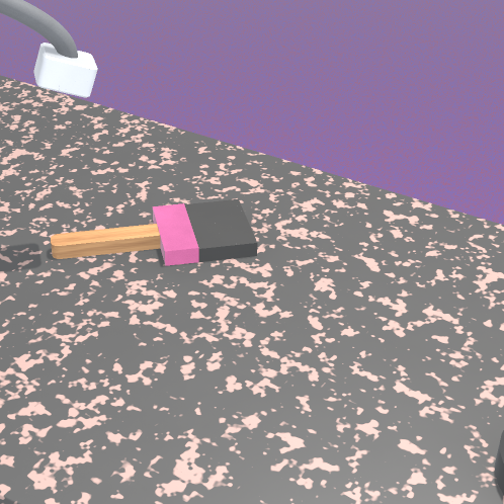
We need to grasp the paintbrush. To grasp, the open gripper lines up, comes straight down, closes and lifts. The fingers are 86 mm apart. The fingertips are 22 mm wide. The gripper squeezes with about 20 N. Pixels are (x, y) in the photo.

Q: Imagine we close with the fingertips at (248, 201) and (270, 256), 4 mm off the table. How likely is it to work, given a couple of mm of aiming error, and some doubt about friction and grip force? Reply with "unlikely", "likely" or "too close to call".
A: too close to call
